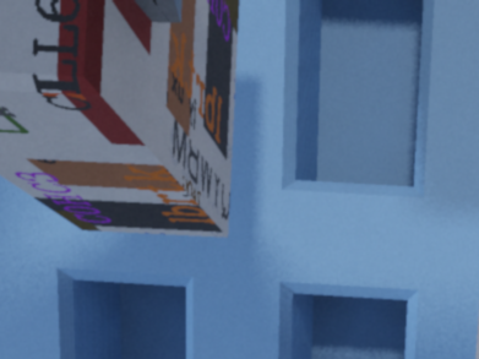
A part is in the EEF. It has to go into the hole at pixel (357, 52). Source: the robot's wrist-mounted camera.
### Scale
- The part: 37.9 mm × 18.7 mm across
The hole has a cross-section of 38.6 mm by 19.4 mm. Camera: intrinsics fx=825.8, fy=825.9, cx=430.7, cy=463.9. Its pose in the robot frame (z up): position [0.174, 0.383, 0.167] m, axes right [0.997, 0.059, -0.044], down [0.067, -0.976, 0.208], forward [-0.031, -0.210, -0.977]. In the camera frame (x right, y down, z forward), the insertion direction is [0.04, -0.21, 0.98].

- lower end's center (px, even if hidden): (164, 89)
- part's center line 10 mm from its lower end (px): (137, 50)
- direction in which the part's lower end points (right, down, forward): [0.00, 0.00, 1.00]
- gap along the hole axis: 25 mm
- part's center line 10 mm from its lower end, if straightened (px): (134, 69)
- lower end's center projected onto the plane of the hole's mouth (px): (222, 127)
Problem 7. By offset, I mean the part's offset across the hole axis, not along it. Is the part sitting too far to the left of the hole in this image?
Yes
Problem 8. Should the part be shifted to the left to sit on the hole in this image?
No
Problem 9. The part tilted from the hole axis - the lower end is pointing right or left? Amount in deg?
2 degrees left
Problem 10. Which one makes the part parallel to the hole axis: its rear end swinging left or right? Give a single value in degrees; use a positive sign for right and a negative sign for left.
-2
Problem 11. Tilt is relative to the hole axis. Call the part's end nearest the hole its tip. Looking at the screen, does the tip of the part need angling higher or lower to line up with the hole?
Higher
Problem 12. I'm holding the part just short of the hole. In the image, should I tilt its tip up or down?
Up
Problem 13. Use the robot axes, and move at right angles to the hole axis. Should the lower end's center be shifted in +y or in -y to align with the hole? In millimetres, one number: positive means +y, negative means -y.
12
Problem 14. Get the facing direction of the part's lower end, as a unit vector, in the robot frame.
[-0.03, -0.21, -0.98]
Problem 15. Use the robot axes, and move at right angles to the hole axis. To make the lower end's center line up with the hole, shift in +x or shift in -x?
+x
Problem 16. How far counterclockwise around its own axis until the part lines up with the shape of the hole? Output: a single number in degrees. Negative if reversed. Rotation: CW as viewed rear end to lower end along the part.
-1
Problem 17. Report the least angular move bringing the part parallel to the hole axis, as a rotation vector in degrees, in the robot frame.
[12, -2, 0]
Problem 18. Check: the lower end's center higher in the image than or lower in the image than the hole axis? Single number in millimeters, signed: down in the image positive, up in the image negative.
11
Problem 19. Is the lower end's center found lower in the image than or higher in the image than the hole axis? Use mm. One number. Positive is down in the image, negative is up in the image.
11
